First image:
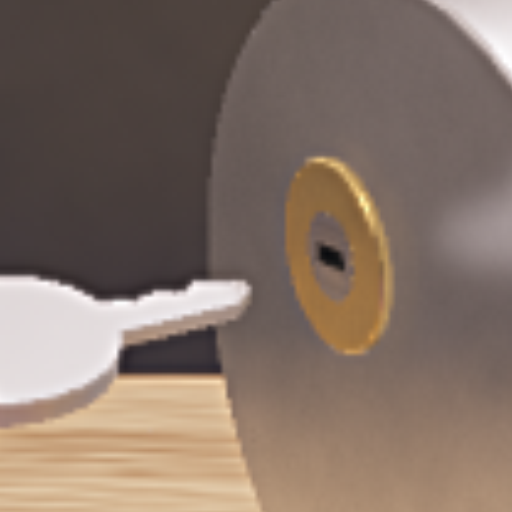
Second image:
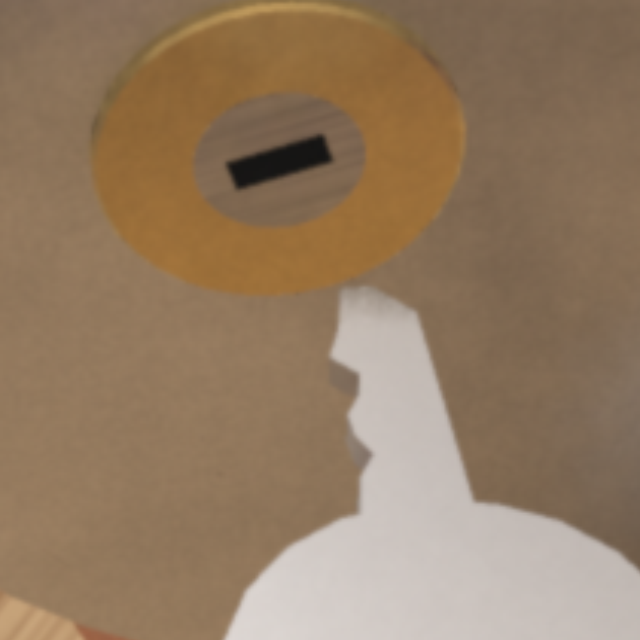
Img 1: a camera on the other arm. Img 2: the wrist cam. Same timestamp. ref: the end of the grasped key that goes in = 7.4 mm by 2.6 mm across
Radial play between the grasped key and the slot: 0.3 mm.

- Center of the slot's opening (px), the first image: (330, 256)
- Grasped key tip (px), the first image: (245, 292)
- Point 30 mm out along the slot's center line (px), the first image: (138, 297)
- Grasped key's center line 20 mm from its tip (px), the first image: (112, 323)
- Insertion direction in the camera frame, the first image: [0.84, -0.15, 0.51]
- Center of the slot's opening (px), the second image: (279, 161)
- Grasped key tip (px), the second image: (354, 301)
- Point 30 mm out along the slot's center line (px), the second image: (328, 453)
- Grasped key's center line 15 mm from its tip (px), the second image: (396, 456)
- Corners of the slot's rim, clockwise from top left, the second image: (224, 162), (323, 132), (334, 161), (236, 190)
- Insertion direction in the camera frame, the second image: [-0.08, -0.65, 0.75]
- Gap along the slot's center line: 15.7 mm
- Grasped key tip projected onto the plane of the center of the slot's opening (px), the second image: (327, 161)
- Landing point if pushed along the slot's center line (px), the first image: (342, 270)
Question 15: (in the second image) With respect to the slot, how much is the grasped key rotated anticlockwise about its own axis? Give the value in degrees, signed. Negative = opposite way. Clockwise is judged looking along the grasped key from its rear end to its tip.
-18
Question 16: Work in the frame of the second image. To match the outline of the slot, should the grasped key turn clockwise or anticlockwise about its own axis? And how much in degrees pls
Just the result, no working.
18 deg anticlockwise
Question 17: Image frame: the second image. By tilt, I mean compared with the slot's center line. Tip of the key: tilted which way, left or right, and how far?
3° to the left
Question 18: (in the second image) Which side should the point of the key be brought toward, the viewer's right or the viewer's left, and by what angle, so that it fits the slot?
The viewer's right, 3°
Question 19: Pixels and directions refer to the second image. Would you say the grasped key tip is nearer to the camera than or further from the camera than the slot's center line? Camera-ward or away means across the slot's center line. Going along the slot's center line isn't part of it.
Further
